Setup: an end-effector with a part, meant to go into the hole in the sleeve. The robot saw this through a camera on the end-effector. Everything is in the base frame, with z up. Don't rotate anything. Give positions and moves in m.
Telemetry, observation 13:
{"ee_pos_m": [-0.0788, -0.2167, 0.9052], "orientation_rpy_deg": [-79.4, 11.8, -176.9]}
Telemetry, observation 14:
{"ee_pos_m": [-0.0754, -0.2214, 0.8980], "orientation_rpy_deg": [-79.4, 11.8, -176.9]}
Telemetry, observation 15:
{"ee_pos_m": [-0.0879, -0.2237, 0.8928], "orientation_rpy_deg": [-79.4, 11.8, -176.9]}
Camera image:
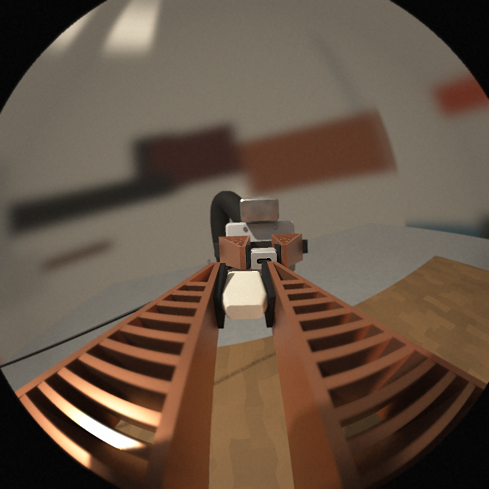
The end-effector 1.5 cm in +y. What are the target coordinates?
[-0.0879, -0.2087, 0.8928]
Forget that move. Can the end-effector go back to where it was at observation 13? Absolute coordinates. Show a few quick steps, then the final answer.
Now at [-0.0879, -0.2237, 0.8928]
Move by [0.0091, 0.0070, 0.0124]
x: -0.0879 + 0.0091 = -0.0788
y: -0.2237 + 0.0070 = -0.2167
z: 0.8928 + 0.0124 = 0.9052
So: [-0.0788, -0.2167, 0.9052]
